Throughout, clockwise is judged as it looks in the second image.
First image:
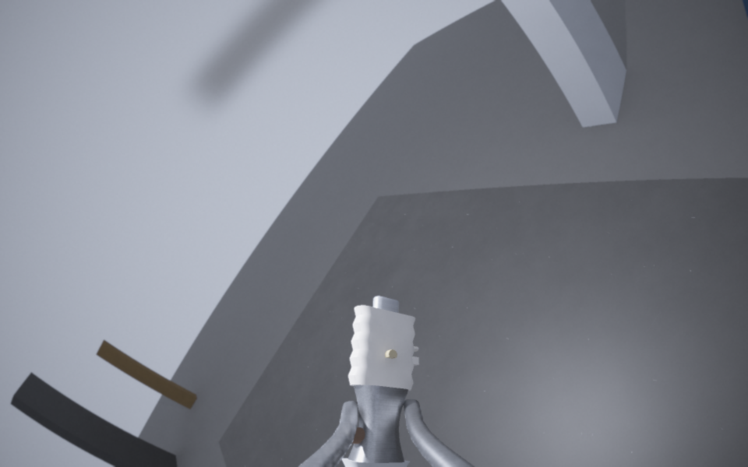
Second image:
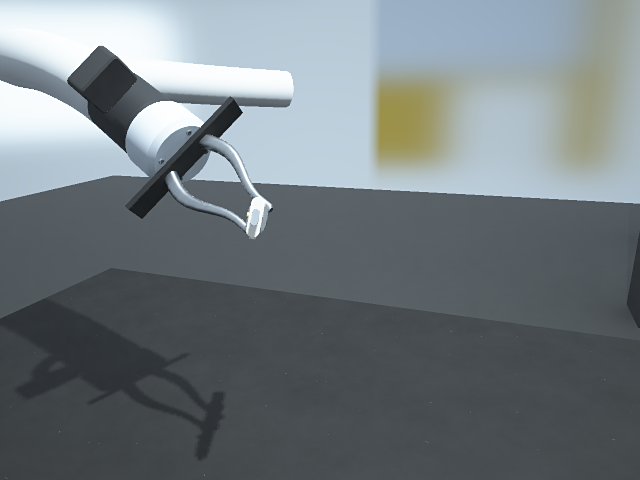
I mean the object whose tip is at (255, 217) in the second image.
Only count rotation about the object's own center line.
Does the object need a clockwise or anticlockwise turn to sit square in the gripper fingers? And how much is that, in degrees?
31° clockwise
